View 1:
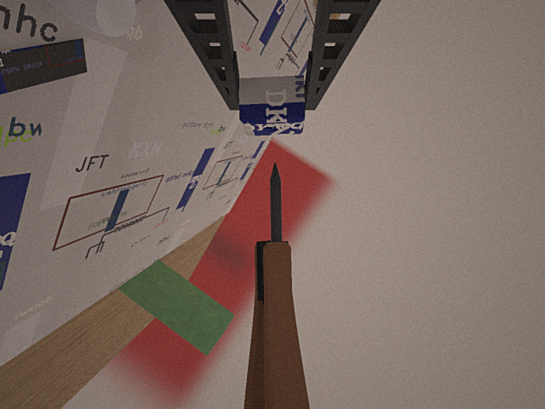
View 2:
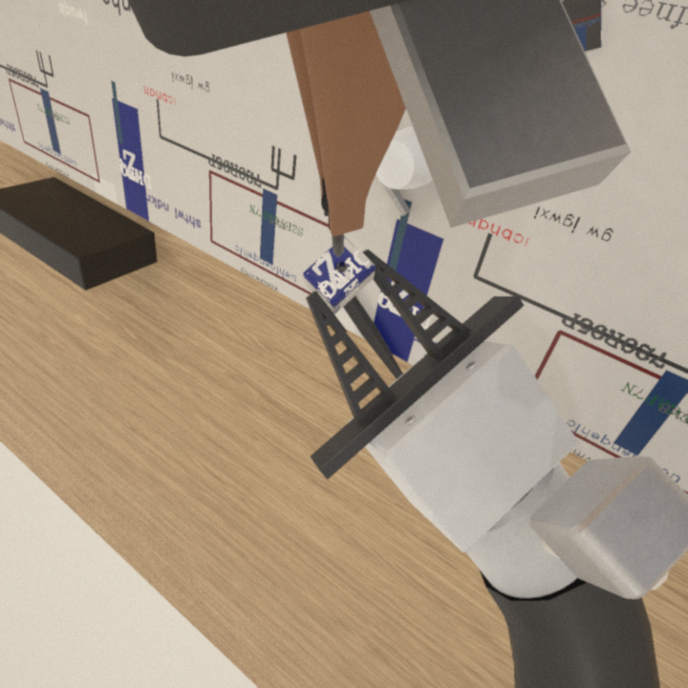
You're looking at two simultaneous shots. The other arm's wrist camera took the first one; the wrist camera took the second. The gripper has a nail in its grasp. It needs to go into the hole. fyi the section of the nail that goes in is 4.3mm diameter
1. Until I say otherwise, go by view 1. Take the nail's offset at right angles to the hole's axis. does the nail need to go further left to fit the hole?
yes
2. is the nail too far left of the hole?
no
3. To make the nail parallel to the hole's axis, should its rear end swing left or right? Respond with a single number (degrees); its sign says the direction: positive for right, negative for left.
0.2
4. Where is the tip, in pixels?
[275, 162]
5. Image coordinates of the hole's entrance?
[269, 129]
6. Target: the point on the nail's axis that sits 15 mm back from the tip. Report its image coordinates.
[275, 202]
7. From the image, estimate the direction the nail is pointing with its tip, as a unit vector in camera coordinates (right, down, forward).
[-0.02, -1.00, 0.03]
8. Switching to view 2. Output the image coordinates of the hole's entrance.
[341, 266]
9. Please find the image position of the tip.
[338, 256]
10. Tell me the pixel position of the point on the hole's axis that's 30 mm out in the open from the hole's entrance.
[341, 234]
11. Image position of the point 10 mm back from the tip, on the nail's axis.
[338, 245]
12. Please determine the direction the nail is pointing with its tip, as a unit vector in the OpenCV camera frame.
[0.00, 0.21, 0.98]
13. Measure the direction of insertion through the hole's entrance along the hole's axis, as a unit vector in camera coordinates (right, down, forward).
[0.00, 0.20, 0.98]
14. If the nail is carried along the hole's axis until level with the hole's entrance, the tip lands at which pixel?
[338, 268]
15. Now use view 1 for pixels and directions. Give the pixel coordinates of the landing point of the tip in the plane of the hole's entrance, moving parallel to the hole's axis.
[274, 129]
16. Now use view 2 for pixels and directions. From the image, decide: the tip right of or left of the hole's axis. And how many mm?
1.2 mm left
